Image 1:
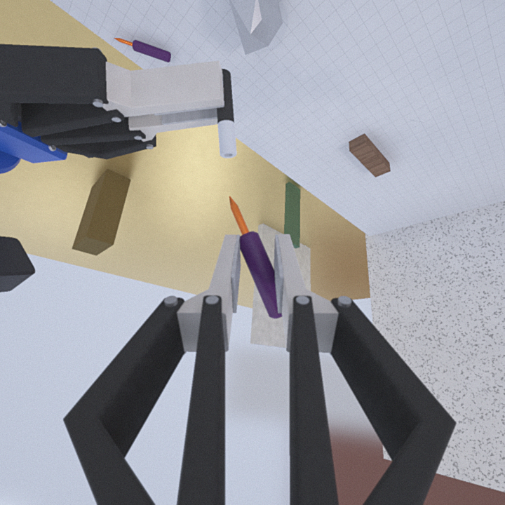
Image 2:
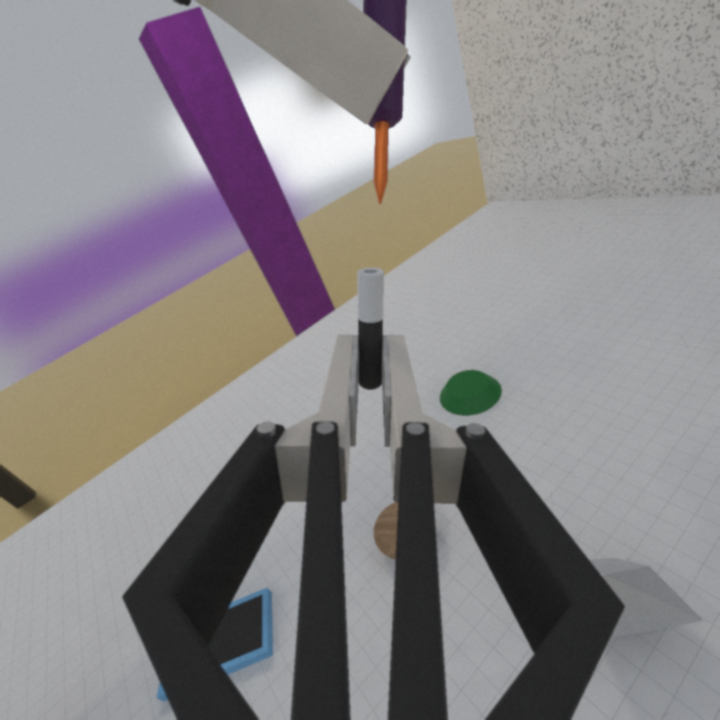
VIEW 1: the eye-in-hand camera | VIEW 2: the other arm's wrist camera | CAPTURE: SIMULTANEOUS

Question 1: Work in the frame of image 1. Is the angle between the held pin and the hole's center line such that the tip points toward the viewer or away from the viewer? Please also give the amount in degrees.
Away, 3 degrees
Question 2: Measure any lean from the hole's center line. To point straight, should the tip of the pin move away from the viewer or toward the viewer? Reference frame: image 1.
toward
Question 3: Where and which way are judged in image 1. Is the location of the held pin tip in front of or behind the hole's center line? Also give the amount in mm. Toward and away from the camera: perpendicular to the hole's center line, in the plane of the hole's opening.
Behind, 3.1 mm
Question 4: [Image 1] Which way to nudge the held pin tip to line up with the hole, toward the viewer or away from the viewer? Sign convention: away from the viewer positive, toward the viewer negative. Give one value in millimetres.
-3.1
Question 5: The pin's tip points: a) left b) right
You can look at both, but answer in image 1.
a
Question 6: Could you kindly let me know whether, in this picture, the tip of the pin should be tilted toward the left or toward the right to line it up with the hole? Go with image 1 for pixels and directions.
The tip should be tilted toward the right.
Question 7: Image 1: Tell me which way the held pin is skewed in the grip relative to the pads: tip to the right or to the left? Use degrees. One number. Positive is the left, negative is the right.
23
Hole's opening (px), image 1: [228, 155]
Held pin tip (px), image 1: [229, 196]
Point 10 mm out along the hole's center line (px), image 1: [229, 172]
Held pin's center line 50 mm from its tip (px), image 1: [265, 278]
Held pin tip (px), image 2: [380, 204]
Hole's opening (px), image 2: [370, 271]
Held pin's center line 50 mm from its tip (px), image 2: [384, 27]
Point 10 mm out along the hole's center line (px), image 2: [370, 242]
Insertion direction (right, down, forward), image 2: [0.01, 0.87, 0.49]
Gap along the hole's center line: 22.3 mm
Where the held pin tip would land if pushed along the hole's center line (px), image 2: [379, 272]
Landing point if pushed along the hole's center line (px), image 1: [226, 157]
